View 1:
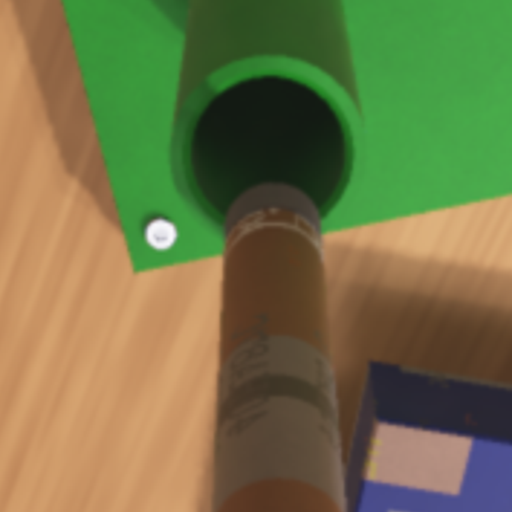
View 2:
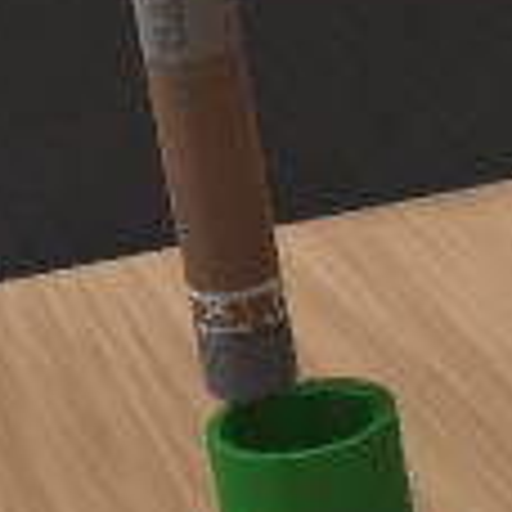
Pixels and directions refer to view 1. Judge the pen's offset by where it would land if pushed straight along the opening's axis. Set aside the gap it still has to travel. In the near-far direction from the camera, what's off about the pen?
It's too far from the camera.
